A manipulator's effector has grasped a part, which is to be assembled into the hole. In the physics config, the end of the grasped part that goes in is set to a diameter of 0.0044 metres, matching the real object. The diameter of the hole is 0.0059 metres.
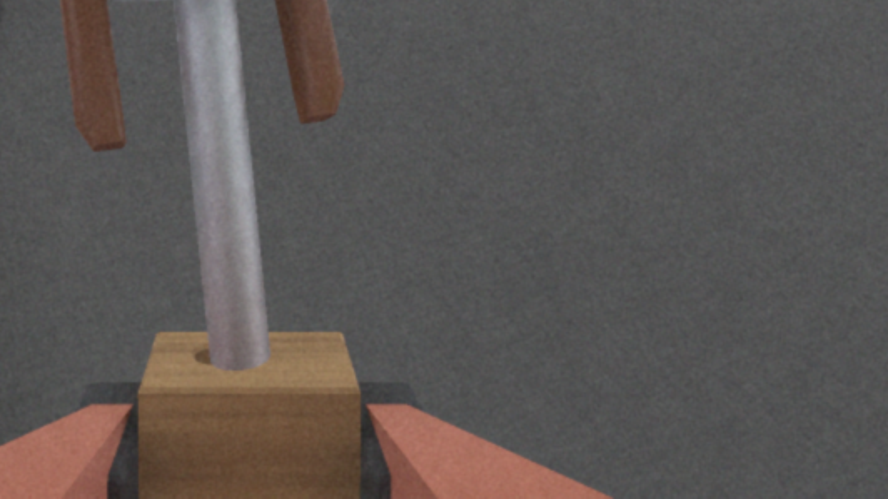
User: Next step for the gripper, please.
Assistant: Tilt the part's tail end 5.6 deg right, pivoting on its tip. Move the part 2.1 mm left and 40.5 mm to the far side. Then push it straight in.
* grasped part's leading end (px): x=240, y=356
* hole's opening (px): x=217, y=353
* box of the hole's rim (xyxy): [194, 344, 240, 363]
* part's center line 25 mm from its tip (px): x=205, y=12
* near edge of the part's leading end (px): x=241, y=370
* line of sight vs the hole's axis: 66.6 deg
